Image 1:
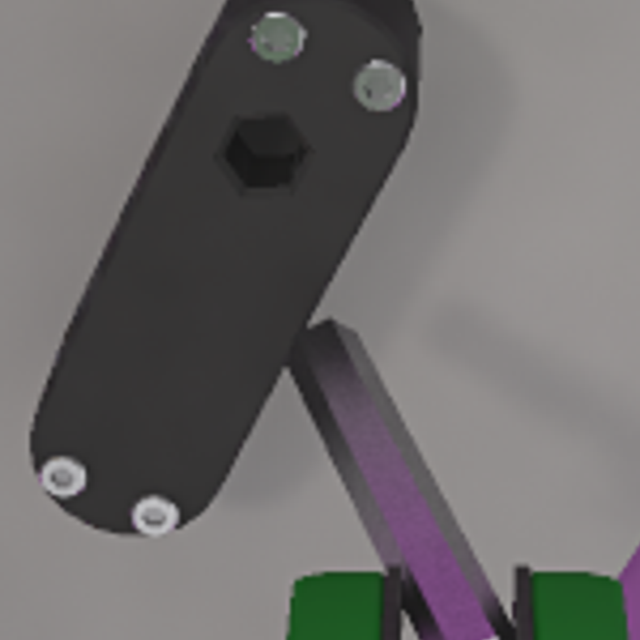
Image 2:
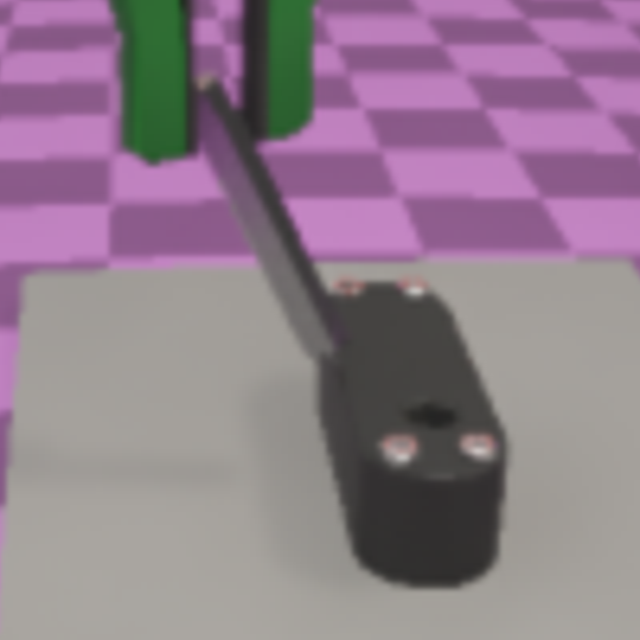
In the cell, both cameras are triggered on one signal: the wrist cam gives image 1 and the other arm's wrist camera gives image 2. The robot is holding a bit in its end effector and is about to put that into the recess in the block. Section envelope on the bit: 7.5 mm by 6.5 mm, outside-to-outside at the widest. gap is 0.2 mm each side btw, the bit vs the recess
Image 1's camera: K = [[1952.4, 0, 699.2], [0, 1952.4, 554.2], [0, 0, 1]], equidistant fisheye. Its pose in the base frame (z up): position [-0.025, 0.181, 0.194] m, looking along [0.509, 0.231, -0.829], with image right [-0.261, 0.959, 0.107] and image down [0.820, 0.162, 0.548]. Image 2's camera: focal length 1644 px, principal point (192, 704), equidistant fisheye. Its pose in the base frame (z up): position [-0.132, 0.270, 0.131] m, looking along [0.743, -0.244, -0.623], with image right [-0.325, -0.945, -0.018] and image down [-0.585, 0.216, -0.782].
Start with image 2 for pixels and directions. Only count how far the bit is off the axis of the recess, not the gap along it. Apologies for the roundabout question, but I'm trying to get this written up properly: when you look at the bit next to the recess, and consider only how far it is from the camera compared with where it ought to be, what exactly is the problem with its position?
It's too far from the camera

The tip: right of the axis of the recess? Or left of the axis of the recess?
Left

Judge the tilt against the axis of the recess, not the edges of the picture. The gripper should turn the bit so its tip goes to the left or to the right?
So the tip goes to the left.

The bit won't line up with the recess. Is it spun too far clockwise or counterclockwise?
It's spun 14° too far counterclockwise.
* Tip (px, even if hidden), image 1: (320, 345)
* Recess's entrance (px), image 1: (264, 156)
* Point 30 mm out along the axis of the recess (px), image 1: (230, 295)
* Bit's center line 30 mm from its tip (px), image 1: (429, 561)
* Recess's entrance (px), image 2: (432, 412)
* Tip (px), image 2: (327, 347)
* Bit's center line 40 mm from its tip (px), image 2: (205, 104)
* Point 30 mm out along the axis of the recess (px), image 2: (444, 209)
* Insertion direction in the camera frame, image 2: [0.02, 0.78, 0.62]
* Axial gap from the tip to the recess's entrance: 3.7 mm
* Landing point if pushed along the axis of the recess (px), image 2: (327, 369)
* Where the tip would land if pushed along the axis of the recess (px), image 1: (322, 328)

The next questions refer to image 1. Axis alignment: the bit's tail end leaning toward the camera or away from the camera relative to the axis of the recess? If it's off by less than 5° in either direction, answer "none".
Away

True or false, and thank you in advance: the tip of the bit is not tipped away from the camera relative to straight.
True

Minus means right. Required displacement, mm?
8.5 mm

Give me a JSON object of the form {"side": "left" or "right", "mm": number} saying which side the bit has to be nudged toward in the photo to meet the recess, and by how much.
{"side": "left", "mm": 8.5}
